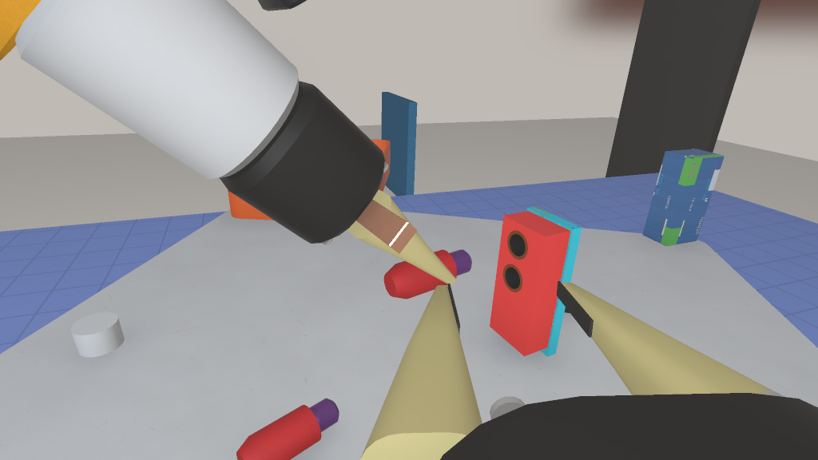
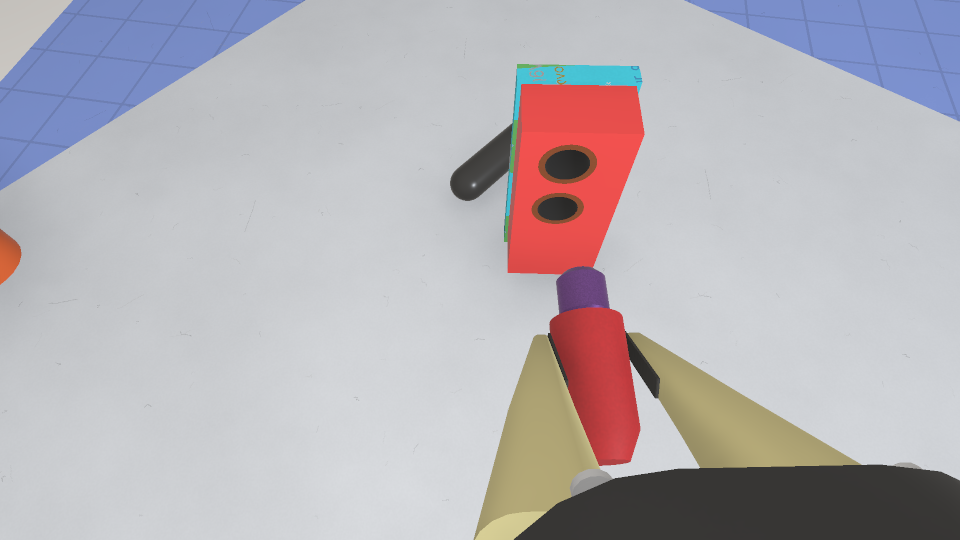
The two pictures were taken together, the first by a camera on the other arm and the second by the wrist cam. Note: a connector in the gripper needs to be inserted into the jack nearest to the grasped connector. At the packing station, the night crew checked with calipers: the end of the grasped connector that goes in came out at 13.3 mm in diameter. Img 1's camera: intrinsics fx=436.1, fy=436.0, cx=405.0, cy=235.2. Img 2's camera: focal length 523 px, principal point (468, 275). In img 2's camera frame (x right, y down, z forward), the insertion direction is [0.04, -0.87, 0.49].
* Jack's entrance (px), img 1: (517, 245)
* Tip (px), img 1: (466, 259)
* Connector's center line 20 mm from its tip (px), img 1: (437, 269)
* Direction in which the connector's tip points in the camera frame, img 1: [0.85, -0.23, 0.46]
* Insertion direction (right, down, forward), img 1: [0.88, -0.17, 0.44]
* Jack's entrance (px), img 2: (567, 165)
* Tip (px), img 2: (579, 273)
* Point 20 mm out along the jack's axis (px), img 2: (570, 218)
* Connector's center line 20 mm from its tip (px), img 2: (588, 343)
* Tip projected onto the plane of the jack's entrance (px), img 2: (572, 167)
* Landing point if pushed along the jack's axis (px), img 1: (518, 247)
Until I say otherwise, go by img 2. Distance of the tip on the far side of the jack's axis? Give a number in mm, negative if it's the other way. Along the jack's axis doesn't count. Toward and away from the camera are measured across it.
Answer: 1.3
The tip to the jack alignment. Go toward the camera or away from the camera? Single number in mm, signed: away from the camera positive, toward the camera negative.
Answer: -1.3
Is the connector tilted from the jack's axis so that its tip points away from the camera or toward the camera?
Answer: Toward
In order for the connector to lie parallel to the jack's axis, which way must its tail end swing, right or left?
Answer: Left
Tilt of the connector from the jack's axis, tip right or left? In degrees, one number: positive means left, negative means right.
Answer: 3
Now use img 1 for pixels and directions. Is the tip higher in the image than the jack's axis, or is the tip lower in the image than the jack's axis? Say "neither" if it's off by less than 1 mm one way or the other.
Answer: Lower
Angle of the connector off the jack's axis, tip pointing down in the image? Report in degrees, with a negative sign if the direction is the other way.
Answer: -4
